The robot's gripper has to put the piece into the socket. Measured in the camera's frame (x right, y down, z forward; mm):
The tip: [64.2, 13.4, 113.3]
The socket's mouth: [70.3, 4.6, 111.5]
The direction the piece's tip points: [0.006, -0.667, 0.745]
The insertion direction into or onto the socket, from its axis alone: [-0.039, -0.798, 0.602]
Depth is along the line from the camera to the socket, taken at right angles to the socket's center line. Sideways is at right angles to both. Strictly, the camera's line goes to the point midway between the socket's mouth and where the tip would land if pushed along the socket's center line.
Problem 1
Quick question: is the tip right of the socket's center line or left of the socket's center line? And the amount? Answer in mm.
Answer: left, 9.1 mm

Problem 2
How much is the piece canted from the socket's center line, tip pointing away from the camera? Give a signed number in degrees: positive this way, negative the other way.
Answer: 11

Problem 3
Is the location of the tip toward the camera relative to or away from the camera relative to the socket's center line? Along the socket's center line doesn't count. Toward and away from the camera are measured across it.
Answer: away

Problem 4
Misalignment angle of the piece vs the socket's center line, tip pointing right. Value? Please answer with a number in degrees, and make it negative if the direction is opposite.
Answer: -5
